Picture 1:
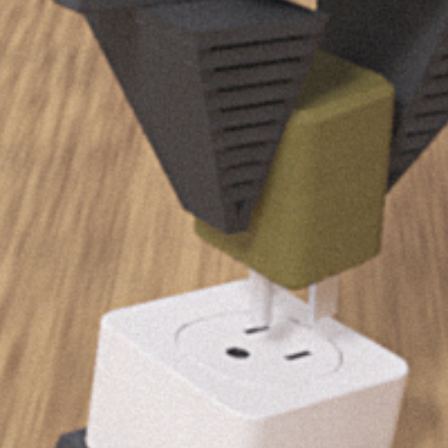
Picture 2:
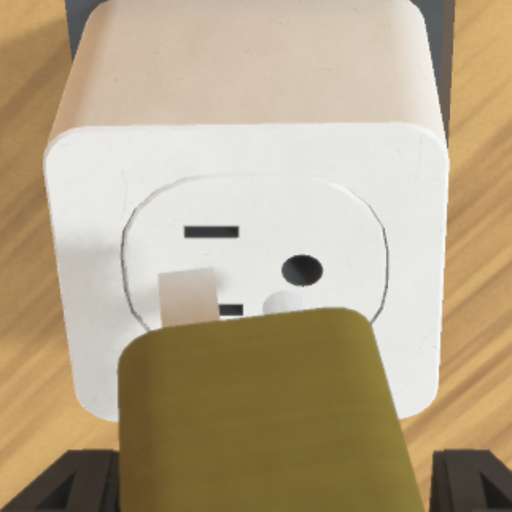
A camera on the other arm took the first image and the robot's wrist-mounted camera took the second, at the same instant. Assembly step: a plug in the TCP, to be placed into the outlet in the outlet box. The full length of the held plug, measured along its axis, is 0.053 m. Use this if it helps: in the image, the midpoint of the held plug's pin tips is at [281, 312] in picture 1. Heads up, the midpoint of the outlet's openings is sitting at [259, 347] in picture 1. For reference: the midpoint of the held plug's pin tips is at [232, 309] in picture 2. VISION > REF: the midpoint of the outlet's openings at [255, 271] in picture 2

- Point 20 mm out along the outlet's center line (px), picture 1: [274, 259]
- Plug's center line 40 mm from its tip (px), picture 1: [290, 134]
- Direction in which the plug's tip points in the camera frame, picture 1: [0.07, 0.84, 0.53]
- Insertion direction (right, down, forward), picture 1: [-0.07, 0.89, 0.46]
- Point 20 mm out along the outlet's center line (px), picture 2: [248, 404]
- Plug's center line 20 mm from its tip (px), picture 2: [253, 456]
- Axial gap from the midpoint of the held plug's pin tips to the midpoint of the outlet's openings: 8.6 mm
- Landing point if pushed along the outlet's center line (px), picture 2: [235, 256]
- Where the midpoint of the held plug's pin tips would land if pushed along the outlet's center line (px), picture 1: [275, 350]
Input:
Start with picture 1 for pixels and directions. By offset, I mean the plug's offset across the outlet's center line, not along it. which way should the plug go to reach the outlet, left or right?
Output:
left
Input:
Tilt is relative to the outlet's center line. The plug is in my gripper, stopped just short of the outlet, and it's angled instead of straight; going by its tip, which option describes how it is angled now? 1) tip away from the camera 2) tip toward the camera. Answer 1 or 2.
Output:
1
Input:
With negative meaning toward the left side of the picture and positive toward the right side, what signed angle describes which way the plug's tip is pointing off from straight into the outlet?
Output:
+6.4°
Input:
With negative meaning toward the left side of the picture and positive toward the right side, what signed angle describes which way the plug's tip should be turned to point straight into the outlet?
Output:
-6.4°
